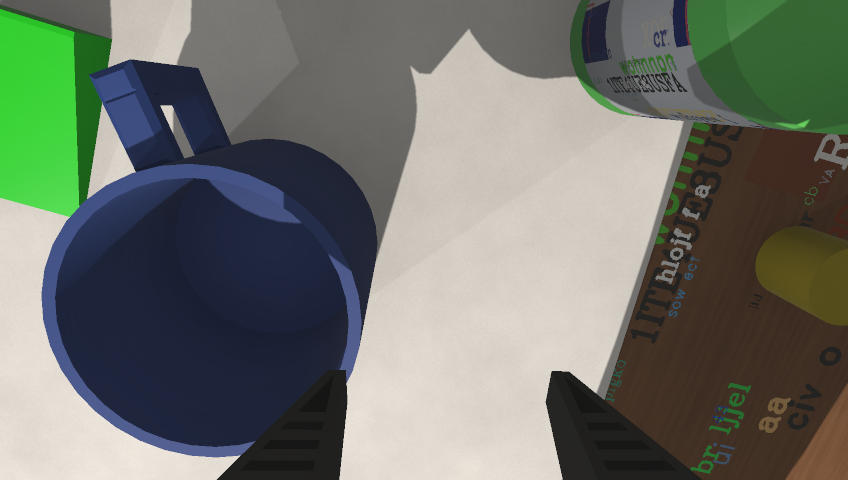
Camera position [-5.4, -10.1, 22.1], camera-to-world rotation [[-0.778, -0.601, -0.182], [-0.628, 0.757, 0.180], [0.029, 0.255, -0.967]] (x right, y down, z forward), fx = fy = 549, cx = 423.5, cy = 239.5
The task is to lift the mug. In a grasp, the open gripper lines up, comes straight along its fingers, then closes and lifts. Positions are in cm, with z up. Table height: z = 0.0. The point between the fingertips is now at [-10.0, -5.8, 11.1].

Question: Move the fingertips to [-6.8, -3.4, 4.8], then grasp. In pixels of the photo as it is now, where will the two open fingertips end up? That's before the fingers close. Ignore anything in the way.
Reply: [246, 285] and [383, 286]

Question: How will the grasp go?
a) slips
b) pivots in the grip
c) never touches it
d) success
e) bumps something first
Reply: d
